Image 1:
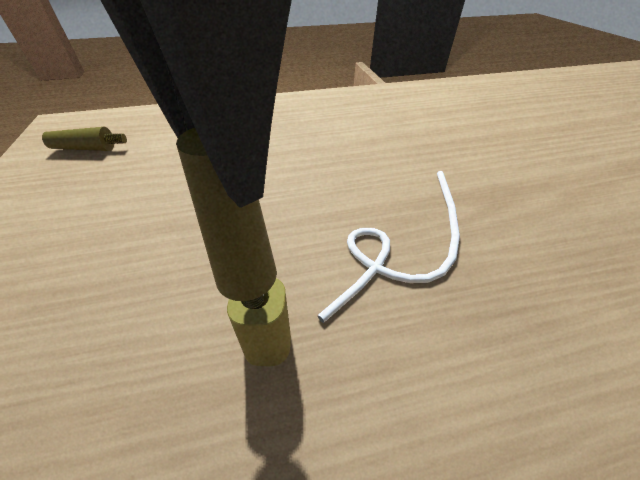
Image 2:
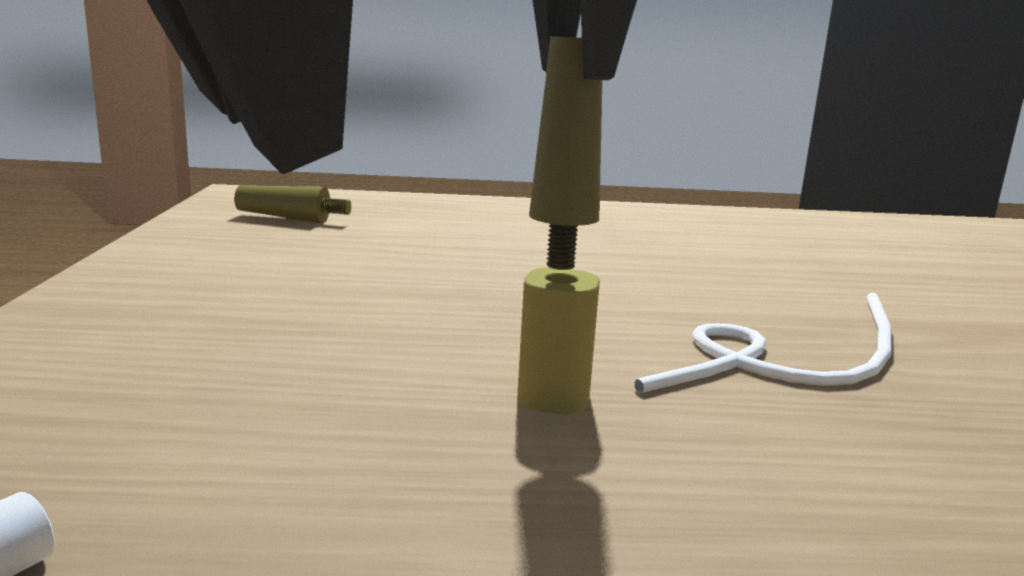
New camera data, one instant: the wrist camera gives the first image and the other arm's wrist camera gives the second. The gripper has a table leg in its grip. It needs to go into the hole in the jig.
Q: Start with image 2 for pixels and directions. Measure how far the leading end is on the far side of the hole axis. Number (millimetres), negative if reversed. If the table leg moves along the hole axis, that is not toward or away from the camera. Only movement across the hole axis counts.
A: -4.2
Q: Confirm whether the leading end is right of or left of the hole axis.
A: Left
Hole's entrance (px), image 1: (256, 297)
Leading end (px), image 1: (252, 299)
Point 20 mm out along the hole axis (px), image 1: (249, 269)
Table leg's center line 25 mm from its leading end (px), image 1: (242, 261)
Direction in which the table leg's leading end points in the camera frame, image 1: [0.00, 0.69, 0.72]
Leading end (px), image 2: (560, 266)
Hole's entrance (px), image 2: (561, 278)
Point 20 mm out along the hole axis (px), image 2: (565, 221)
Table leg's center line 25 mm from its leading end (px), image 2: (565, 192)
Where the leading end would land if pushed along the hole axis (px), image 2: (559, 281)
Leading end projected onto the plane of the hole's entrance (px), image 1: (254, 305)
